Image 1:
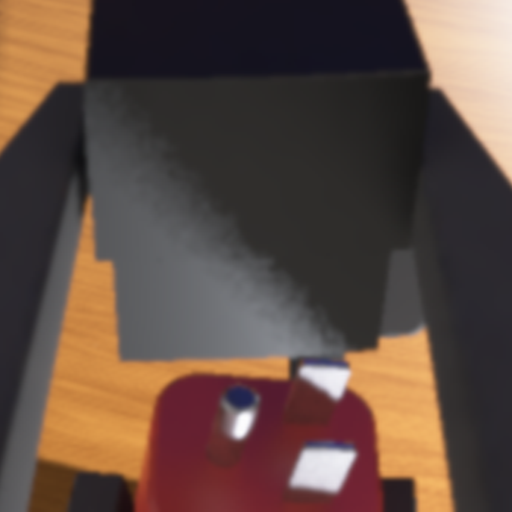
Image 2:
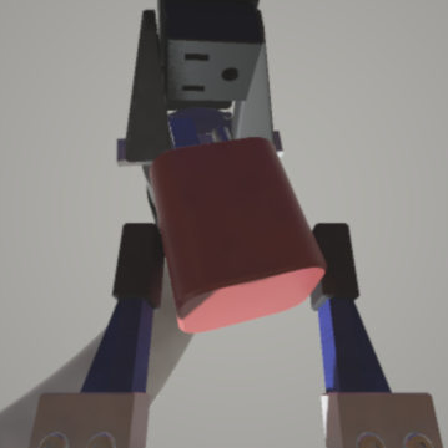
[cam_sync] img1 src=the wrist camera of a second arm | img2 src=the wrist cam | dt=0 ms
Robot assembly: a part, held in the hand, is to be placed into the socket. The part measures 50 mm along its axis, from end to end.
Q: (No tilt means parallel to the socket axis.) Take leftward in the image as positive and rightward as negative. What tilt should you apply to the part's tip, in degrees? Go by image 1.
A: 7.6°
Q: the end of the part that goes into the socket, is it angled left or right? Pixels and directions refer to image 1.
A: right
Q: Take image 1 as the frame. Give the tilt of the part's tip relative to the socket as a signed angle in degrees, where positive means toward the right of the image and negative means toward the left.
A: +7.6°
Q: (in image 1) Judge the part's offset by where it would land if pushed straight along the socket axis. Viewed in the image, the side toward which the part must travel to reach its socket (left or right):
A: Left
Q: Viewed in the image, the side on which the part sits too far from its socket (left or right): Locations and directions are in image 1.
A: Right
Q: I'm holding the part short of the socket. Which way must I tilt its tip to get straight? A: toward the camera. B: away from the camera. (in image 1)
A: B
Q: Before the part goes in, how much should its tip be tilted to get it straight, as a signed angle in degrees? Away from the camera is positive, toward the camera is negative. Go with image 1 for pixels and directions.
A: +7.7°
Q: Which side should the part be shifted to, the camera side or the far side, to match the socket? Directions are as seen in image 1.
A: The camera side, 0.8 mm.
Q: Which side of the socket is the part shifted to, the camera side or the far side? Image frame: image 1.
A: The far side, 0.8 mm.
